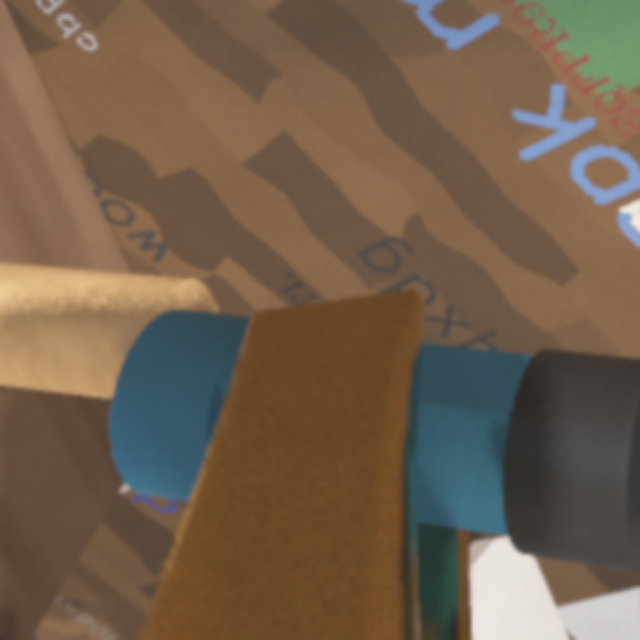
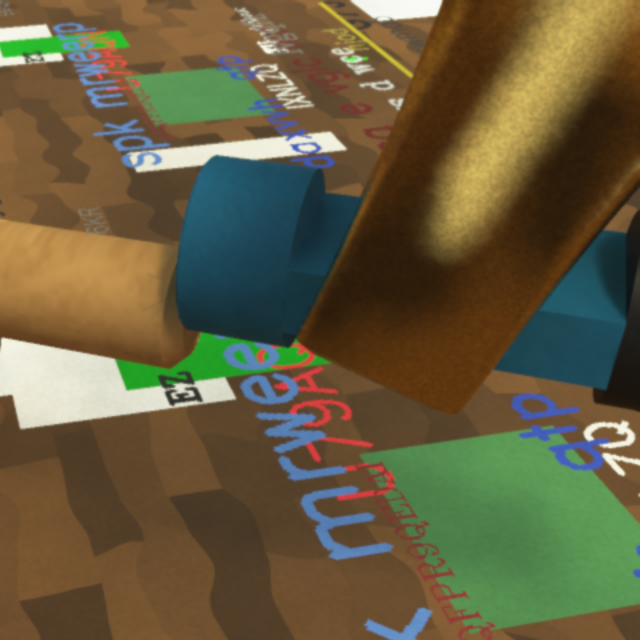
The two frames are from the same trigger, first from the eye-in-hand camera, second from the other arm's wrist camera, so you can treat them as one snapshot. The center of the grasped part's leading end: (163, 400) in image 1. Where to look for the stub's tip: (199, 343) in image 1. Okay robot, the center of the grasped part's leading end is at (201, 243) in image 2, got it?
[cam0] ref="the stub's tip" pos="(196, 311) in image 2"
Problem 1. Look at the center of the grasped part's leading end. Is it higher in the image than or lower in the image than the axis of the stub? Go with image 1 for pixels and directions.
Lower
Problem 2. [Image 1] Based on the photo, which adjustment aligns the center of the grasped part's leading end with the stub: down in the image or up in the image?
Up
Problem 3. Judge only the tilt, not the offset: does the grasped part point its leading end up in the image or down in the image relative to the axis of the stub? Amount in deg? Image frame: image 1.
0°
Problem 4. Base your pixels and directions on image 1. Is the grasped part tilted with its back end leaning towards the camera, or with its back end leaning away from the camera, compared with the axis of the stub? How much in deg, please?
Away, 1°
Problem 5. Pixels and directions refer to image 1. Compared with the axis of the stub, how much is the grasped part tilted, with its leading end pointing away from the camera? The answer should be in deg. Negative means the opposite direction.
-1
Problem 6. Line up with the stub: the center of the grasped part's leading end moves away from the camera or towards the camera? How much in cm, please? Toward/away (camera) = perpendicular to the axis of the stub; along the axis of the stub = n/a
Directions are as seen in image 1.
Away, 0.58 cm
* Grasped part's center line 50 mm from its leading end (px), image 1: (601, 458)
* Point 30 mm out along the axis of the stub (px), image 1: (440, 369)
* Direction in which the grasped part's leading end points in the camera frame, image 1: [-0.94, -0.02, 0.33]
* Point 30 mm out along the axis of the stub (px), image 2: (461, 356)
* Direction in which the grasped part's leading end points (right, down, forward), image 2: [-0.93, -0.19, 0.31]
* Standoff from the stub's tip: 0.03 cm
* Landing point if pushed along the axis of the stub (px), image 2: (199, 243)
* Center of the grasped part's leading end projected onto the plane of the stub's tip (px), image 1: (161, 399)
